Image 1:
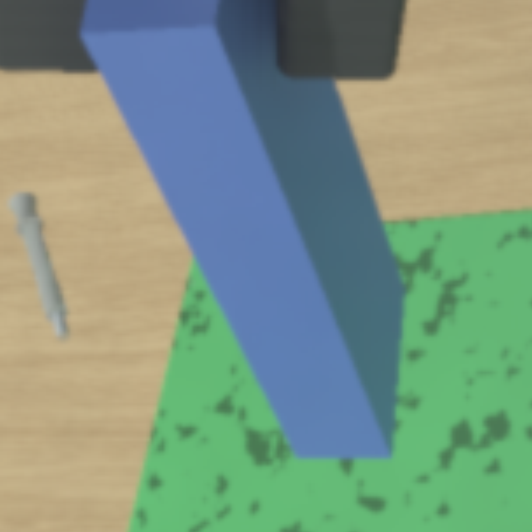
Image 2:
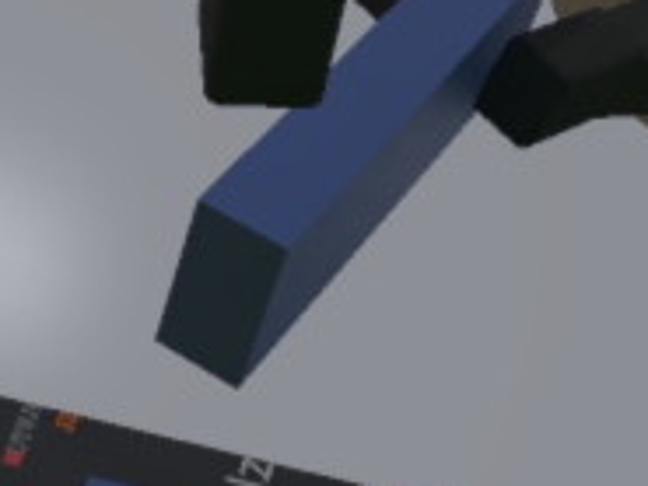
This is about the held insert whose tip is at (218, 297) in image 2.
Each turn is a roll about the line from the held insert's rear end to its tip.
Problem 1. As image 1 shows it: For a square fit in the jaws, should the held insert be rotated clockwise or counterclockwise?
counterclockwise

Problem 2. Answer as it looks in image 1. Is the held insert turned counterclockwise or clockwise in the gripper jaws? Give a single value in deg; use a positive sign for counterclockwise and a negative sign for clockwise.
-6

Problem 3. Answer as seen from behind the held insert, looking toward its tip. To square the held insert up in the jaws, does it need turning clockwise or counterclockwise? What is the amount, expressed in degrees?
6 degrees counterclockwise

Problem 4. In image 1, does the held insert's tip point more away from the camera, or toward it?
away

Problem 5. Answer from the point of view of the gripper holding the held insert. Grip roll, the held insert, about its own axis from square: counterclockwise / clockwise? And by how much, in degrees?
6 degrees clockwise
